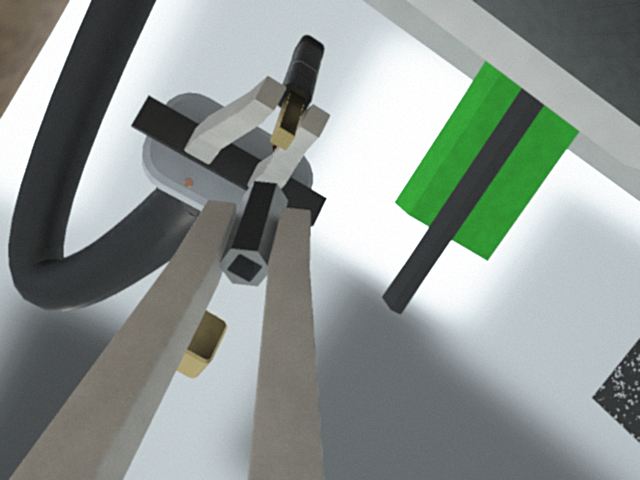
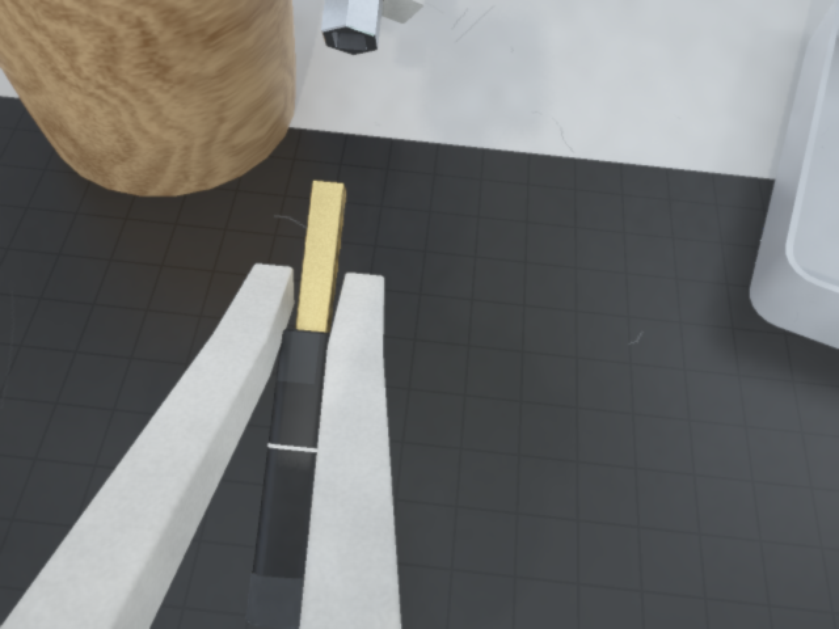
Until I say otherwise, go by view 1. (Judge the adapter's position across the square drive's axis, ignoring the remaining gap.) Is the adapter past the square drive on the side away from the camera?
Yes
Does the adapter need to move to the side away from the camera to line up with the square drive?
No
